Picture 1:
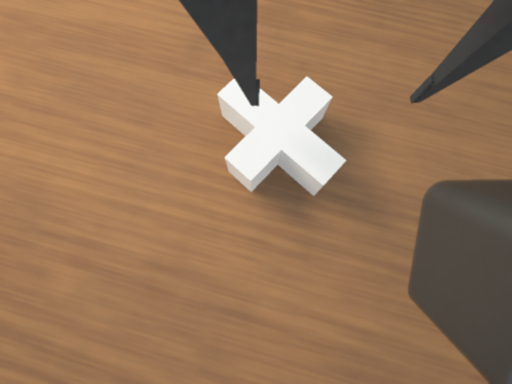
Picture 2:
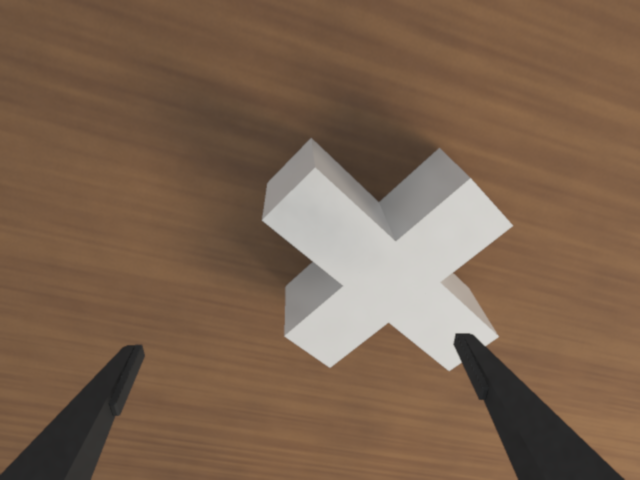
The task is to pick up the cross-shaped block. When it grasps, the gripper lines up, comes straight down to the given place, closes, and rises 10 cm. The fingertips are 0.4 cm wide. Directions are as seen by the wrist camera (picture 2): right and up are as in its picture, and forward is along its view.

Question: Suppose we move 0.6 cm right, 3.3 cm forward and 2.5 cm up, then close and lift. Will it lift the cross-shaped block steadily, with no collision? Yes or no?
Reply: Yes
